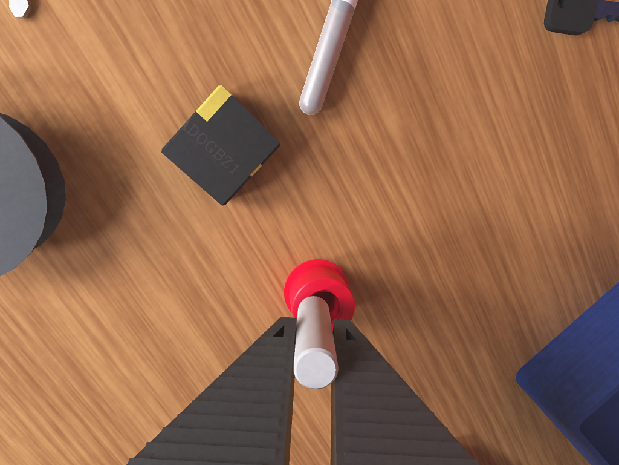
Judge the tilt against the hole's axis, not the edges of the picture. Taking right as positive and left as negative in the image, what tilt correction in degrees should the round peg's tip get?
-5.5°

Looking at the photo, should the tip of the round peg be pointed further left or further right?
It should be pointed further left.

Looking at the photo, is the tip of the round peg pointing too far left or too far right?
It's pointing too far right.

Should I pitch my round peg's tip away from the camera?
No.

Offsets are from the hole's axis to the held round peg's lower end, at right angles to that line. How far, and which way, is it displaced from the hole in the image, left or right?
4 mm left

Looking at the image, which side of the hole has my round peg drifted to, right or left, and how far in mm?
Left, 4 mm

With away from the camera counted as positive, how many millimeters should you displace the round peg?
2 mm
